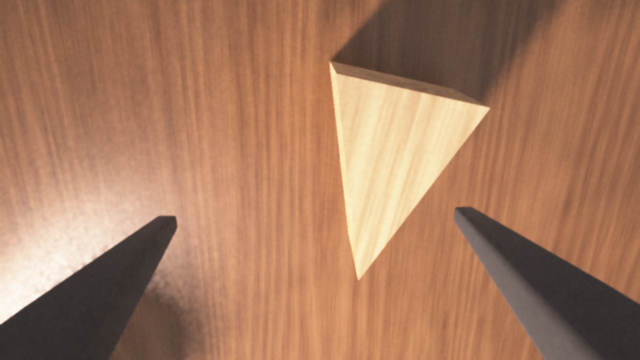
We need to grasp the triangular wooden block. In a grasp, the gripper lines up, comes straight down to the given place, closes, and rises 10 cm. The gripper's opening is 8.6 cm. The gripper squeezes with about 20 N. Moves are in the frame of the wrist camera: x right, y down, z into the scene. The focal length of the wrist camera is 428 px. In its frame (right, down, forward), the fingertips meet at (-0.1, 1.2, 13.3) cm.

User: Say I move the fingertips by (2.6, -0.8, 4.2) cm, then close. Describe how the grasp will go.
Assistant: It's held firmly, and lifts cleanly.
